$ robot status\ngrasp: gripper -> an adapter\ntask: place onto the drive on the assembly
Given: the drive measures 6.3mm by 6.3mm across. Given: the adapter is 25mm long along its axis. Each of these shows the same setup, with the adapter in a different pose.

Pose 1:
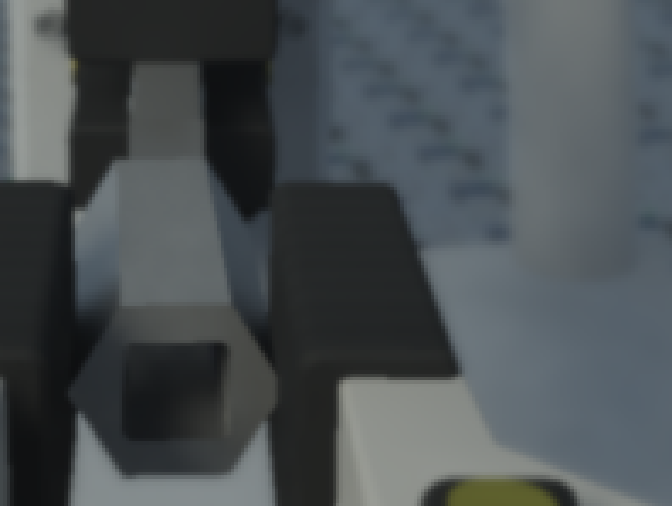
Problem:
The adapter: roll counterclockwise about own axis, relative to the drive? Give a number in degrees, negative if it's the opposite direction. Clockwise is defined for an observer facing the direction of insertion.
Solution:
0
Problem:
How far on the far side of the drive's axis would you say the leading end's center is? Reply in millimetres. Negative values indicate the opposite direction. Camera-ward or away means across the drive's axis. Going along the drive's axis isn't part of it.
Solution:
1.2
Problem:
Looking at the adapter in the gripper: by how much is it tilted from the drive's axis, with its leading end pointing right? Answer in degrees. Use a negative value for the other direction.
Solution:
-3
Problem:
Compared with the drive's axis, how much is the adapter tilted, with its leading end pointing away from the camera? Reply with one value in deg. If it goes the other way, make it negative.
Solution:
0

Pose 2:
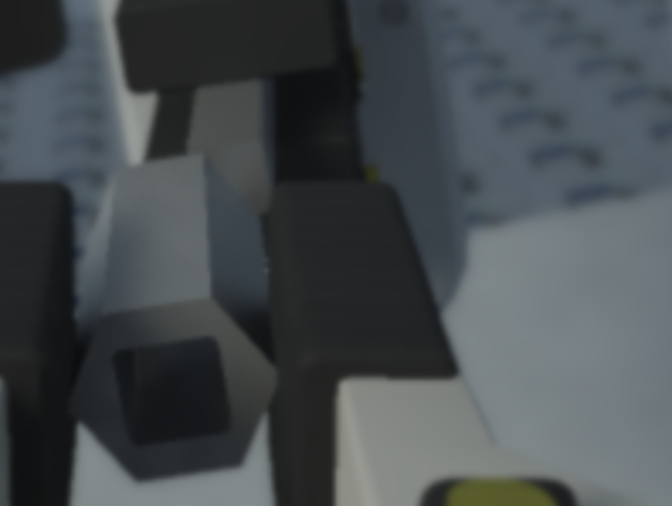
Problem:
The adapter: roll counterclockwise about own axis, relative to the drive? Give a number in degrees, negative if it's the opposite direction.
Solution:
1
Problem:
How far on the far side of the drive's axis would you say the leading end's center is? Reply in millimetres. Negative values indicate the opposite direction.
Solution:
1.1
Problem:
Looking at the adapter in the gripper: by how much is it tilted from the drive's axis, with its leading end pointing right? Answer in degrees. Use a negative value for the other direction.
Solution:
-4
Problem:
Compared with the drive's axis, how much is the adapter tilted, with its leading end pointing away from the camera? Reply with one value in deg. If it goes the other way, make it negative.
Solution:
1

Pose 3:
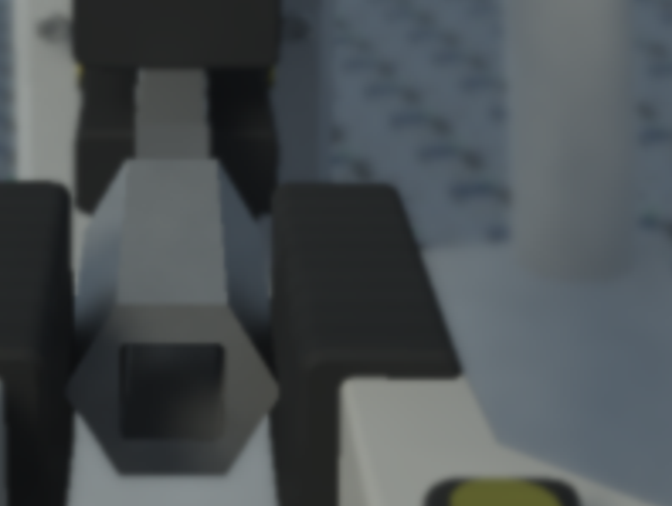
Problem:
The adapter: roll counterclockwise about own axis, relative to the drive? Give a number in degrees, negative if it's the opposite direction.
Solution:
0
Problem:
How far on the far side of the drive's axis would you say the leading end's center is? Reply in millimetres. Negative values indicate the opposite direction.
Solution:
0.0
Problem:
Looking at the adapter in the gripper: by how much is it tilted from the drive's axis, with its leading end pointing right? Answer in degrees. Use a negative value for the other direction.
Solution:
0
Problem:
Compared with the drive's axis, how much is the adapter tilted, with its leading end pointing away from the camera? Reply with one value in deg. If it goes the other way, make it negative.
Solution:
0

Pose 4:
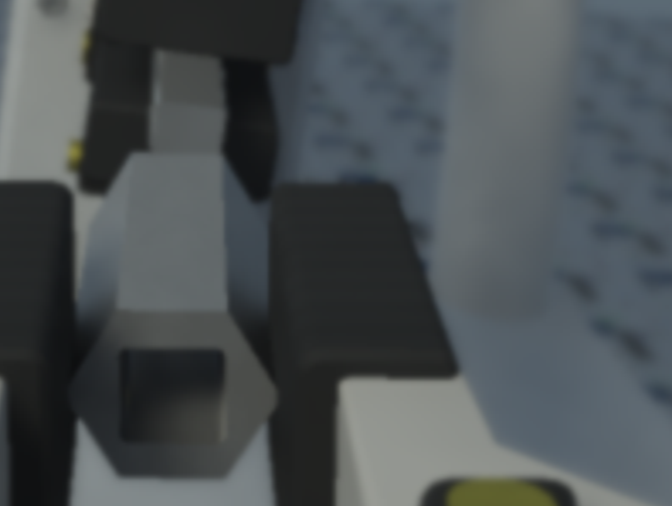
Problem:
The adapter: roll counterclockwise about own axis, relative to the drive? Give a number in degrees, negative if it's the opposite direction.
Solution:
8
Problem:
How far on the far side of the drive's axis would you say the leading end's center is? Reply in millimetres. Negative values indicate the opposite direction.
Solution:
-1.8
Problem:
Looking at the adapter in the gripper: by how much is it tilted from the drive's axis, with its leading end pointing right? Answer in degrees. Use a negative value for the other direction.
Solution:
1
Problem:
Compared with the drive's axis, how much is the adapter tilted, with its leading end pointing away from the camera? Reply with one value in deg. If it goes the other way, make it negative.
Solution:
-2

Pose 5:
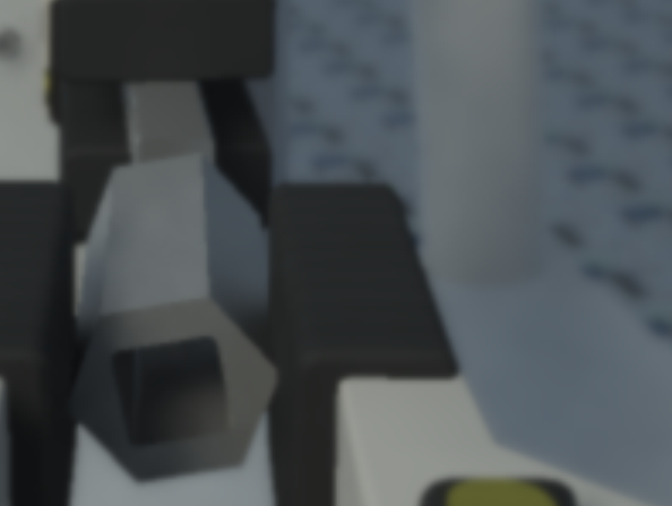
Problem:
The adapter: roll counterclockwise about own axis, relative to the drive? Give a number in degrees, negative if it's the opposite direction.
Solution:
11
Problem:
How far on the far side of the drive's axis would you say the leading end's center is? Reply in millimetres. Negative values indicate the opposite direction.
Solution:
0.3
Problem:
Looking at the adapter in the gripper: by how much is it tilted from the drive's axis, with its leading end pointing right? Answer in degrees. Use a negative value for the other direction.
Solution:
4

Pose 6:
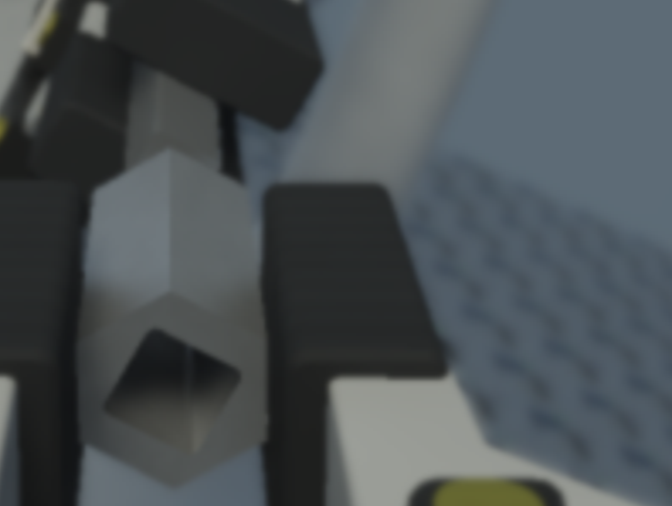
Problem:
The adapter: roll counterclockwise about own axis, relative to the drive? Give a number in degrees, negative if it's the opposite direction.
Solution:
0
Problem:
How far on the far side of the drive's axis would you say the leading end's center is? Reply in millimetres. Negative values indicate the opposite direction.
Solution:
0.0
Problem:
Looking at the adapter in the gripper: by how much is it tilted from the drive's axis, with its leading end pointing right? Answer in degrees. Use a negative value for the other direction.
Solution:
0
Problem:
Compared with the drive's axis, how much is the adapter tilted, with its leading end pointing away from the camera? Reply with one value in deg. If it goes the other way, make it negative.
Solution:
0

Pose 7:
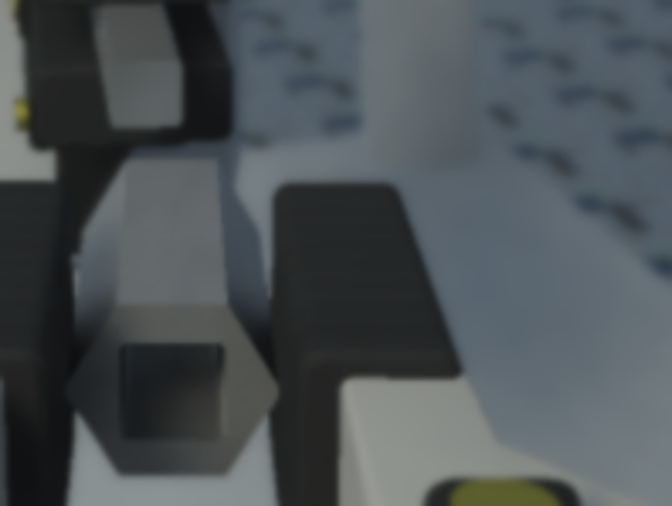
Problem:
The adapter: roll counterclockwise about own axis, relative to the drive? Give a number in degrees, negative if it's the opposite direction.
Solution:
0
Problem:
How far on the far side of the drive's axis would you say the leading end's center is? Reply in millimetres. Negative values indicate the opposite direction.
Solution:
2.4
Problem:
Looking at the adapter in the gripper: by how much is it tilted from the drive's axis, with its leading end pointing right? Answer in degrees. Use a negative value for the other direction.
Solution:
5
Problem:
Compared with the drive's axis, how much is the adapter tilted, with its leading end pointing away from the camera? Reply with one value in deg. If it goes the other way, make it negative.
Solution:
5

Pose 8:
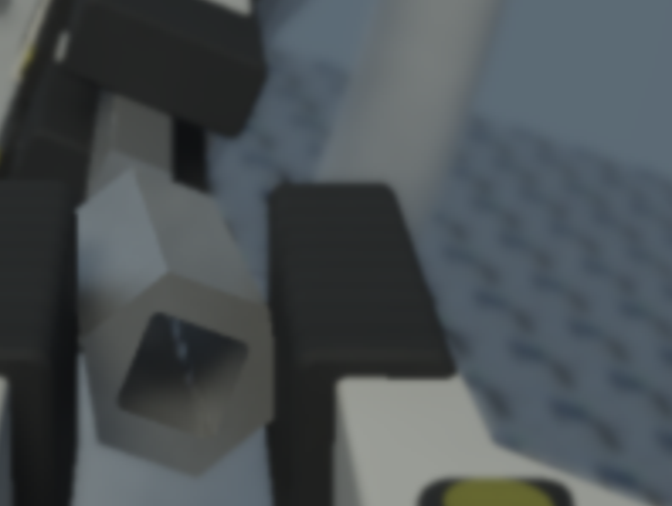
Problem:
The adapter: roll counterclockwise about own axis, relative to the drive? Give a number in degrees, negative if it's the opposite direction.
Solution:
0
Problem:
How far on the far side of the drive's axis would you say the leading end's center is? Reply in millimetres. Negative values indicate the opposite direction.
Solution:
-4.3
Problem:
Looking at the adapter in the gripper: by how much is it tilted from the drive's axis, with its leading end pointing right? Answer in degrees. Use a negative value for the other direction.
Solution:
-6
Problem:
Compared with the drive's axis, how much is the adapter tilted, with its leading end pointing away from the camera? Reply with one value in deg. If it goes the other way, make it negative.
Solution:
7
